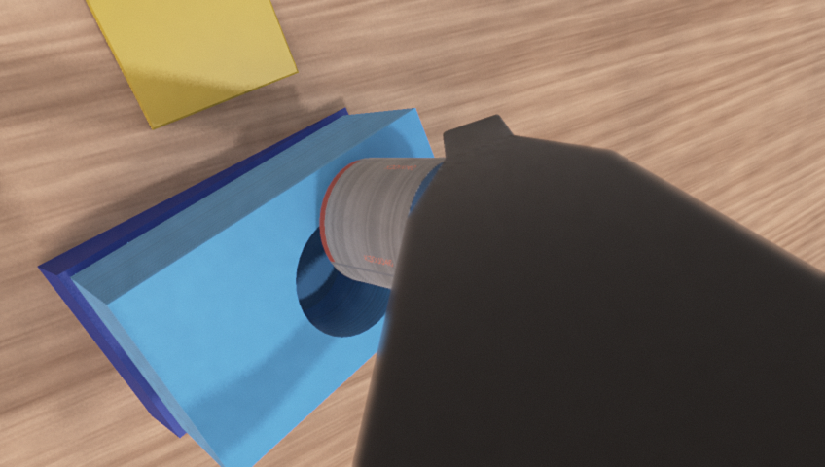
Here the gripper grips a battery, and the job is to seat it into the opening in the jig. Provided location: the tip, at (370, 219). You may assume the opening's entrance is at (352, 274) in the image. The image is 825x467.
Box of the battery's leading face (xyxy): [318, 157, 415, 281]
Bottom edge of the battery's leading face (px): (358, 280)
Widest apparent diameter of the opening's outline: 127 px
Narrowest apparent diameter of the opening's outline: 103 px
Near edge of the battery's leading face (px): (320, 207)
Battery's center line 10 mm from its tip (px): (395, 222)
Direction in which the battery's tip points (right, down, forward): [-0.68, -0.09, 0.72]
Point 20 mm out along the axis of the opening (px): (400, 286)
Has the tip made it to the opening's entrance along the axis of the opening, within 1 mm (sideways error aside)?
Yes
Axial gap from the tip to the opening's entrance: 0.8 mm
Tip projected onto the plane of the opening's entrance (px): (368, 219)
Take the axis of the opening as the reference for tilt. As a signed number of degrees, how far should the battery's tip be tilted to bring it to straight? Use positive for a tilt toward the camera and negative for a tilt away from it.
-2°
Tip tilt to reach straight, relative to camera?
2° away from the camera.
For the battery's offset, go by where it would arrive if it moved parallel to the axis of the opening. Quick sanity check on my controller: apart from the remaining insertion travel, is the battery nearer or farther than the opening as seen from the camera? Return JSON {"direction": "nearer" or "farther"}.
{"direction": "farther"}
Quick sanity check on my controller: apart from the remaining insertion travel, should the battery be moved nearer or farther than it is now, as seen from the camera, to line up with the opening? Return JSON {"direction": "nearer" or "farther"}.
{"direction": "nearer"}
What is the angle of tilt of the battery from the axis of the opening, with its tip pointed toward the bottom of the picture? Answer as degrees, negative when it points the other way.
1
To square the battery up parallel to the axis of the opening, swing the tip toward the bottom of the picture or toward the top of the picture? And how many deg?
Up, 1°
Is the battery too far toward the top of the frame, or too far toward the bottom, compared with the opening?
Too far toward the top
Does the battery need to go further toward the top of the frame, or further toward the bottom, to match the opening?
Further toward the bottom
